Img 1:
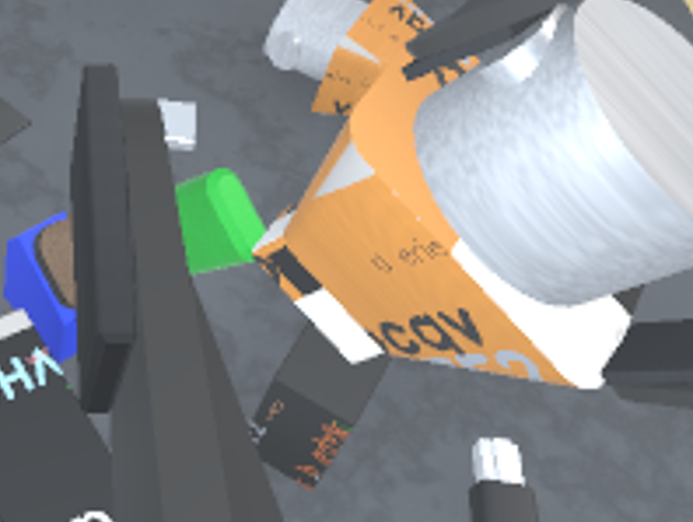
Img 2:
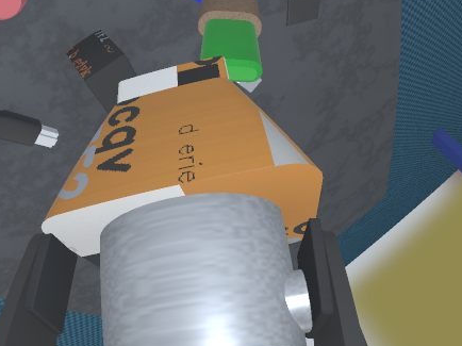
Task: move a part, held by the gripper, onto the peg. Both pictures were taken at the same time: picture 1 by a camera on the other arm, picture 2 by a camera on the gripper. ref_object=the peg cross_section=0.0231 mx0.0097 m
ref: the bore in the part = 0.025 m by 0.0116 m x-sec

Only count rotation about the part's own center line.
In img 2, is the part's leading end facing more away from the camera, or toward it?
Away
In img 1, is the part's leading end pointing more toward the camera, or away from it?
Away
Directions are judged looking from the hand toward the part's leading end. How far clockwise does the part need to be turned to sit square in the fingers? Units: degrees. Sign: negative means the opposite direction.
9
